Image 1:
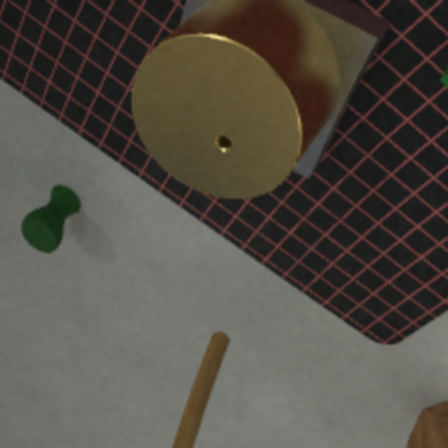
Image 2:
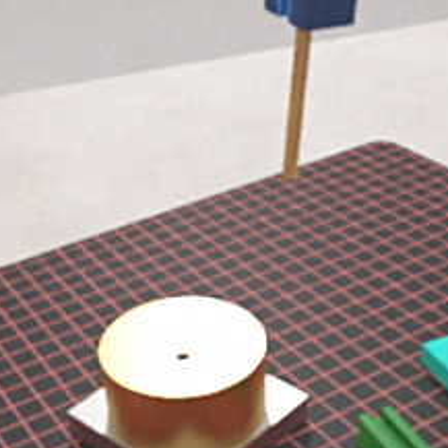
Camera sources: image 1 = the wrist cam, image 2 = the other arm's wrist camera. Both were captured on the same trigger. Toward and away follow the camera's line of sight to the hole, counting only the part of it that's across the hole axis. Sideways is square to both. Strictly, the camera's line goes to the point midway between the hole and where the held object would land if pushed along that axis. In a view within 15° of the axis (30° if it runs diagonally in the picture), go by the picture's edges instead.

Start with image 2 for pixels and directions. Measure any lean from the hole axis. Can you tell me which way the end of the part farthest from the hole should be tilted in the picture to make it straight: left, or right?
Left

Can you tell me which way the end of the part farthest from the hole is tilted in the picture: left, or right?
Right

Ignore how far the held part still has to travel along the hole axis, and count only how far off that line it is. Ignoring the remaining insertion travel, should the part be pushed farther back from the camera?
Yes.

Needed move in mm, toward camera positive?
-8.1 mm

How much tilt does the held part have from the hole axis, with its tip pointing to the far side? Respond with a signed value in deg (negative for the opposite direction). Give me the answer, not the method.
2

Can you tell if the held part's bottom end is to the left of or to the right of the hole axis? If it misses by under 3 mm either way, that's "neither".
Right

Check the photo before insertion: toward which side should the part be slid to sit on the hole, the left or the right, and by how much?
The left, 34.6 mm
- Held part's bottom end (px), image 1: (221, 335)
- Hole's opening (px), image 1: (223, 143)
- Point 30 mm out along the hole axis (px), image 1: (168, 216)
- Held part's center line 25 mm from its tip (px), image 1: (184, 440)
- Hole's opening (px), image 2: (182, 356)
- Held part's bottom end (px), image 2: (289, 179)
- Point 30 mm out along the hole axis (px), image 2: (176, 278)
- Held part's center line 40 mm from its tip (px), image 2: (302, 40)
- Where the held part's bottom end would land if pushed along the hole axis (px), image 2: (291, 366)
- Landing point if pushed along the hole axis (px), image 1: (336, 144)
